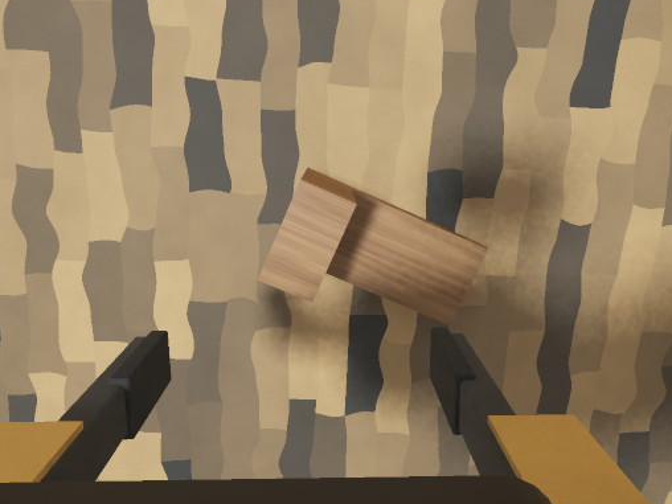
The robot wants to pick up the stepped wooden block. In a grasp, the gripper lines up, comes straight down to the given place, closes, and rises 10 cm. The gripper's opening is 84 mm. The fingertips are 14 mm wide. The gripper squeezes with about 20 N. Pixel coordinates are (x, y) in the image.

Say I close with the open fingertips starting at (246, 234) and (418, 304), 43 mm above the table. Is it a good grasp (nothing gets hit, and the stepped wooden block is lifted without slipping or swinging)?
Yes
